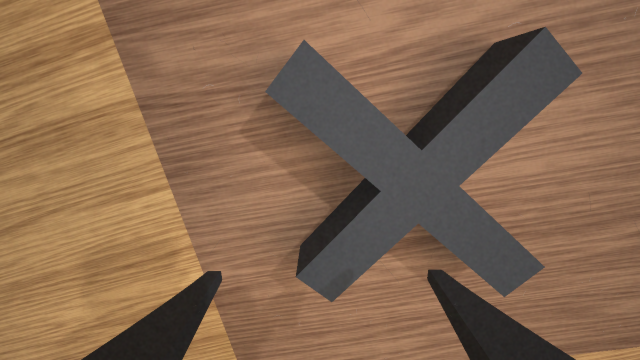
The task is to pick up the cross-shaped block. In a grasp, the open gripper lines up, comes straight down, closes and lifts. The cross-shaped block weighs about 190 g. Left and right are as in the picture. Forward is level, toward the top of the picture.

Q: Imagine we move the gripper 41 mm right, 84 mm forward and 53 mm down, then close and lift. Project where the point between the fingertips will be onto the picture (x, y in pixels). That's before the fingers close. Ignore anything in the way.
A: (415, 39)

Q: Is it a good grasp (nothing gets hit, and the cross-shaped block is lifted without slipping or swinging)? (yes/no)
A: no
